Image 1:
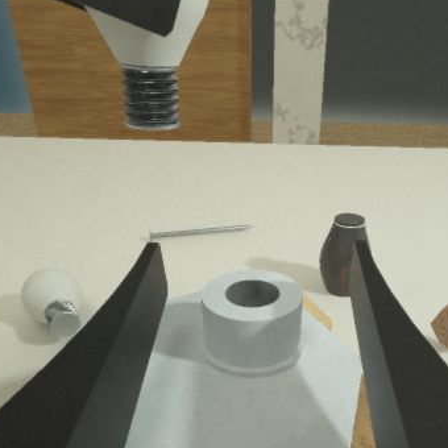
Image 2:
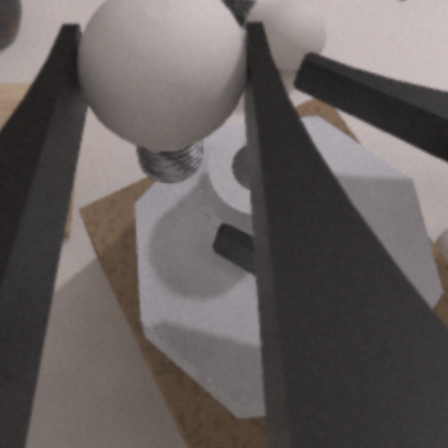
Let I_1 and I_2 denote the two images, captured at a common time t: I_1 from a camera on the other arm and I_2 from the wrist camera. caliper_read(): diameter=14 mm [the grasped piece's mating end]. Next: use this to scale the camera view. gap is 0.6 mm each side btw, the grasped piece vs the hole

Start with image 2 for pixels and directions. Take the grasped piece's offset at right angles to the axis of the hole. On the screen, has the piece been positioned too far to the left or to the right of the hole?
It has been positioned too far to the left.
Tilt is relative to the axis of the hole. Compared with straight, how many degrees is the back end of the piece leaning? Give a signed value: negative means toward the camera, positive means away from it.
+3°
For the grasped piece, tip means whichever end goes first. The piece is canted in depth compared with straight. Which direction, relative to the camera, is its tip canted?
Toward the camera
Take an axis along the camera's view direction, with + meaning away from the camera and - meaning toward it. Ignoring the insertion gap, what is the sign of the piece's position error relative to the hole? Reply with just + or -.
-
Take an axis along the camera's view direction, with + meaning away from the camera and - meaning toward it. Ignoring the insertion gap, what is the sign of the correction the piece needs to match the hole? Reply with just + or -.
+
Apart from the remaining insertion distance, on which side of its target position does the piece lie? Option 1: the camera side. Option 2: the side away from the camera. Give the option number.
1
